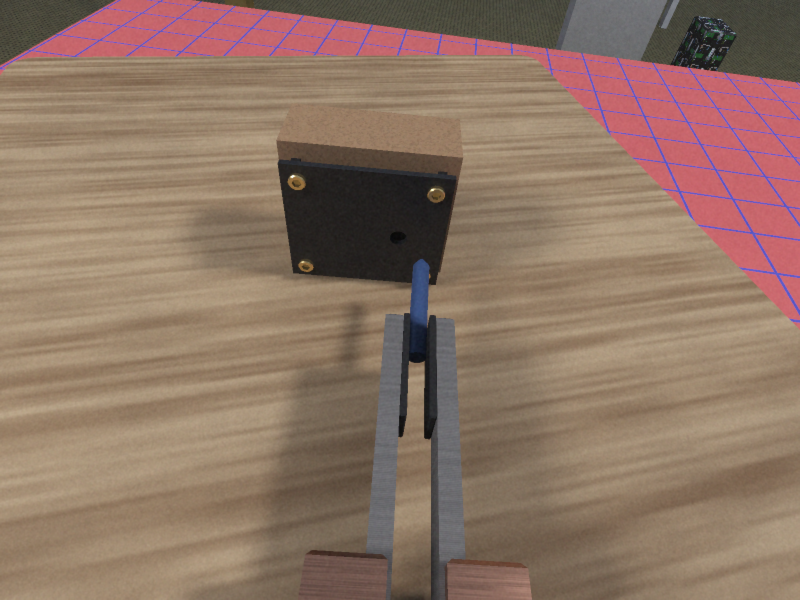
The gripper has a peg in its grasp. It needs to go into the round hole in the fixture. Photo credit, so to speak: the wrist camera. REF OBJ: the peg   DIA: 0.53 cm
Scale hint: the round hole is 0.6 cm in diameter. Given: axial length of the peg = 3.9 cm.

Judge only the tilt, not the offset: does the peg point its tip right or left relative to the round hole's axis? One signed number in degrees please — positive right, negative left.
1
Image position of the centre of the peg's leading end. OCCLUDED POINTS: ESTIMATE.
(421, 260)
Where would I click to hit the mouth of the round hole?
(398, 238)
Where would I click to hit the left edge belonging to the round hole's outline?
(389, 237)
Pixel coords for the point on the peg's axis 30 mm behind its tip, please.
(417, 332)
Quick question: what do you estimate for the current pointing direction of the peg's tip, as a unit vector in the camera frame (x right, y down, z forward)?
[0.06, -0.75, 0.66]
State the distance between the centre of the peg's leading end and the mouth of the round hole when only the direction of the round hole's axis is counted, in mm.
11 mm
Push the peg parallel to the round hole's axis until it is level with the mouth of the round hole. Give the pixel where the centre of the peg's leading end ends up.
(421, 239)
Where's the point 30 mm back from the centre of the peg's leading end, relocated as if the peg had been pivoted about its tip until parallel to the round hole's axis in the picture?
(420, 332)
